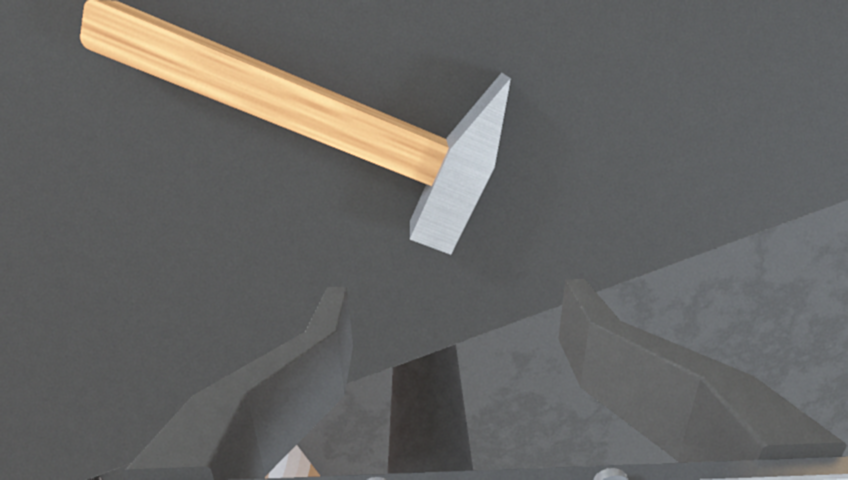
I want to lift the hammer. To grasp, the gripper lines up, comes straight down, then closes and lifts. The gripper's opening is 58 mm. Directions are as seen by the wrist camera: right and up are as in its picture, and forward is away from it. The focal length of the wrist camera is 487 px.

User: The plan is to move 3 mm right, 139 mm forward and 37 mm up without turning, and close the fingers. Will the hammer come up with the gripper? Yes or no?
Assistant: Yes

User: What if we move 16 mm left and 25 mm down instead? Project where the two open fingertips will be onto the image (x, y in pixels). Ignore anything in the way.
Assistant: [291, 407] and [503, 400]
